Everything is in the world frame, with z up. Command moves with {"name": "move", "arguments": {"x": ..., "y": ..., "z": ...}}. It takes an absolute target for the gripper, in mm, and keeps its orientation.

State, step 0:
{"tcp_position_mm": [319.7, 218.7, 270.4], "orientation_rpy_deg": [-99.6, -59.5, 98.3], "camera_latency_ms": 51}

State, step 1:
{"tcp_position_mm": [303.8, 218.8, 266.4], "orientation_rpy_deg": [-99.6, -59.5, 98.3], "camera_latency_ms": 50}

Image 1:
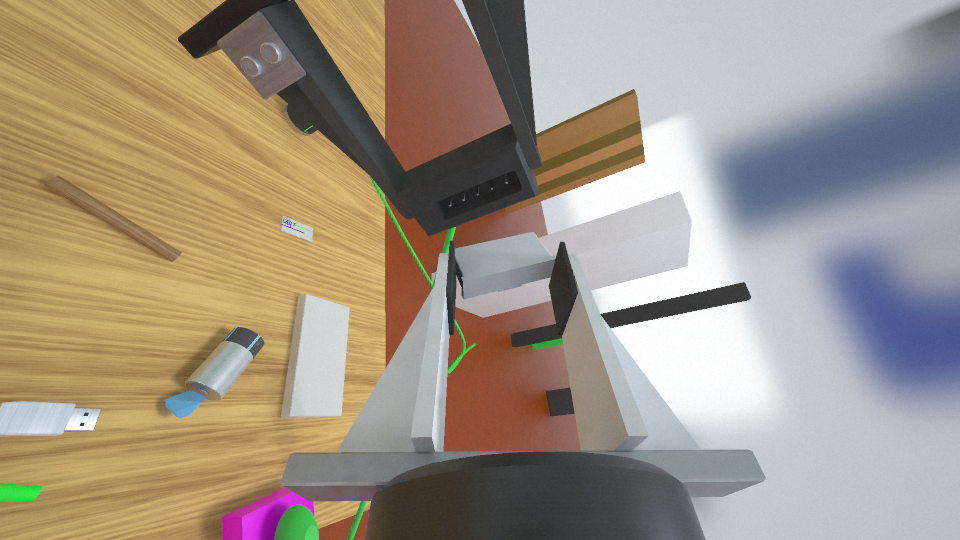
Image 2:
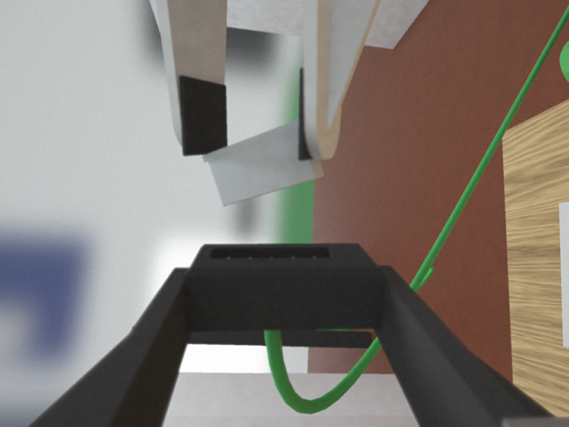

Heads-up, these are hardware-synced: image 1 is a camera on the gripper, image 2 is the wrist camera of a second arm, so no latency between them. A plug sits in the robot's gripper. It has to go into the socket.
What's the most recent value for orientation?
[-99.6, -59.5, 98.3]
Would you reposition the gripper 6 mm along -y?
{"name": "move", "arguments": {"x": 303.8, "y": 212.8, "z": 266.4}}
